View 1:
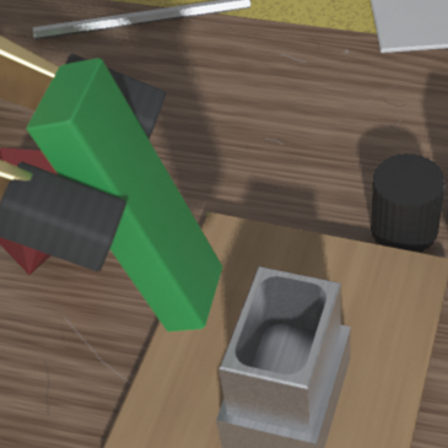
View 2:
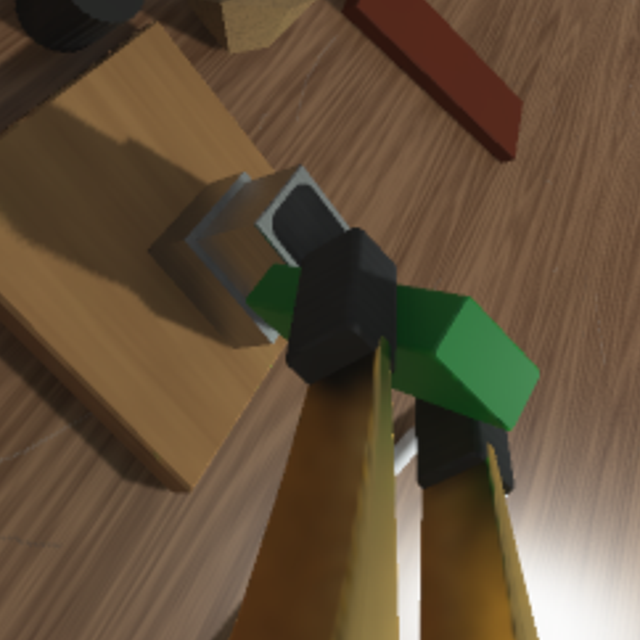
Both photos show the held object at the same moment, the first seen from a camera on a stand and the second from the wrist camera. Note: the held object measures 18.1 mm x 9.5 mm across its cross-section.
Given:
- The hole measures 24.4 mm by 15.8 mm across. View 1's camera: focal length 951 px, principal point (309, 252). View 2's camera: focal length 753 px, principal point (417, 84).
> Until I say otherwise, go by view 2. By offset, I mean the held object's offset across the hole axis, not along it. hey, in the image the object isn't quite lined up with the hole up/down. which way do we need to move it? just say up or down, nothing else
up

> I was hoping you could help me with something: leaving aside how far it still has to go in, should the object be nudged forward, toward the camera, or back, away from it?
back

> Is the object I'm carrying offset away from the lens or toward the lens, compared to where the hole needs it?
It's offset toward the lens.

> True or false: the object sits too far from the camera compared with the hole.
False

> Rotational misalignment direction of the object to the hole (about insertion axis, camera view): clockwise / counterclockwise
counterclockwise

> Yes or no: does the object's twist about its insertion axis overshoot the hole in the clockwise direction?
No

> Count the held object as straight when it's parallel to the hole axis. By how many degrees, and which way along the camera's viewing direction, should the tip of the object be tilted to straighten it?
15° toward the camera

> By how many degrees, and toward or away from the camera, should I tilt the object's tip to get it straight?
15 degrees, toward the camera.

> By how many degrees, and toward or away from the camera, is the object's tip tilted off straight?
15 degrees, away from the camera.

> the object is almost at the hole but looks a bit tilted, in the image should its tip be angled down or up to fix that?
its tip should be angled down.

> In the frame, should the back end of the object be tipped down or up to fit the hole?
up

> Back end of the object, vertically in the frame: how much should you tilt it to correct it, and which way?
10°, up
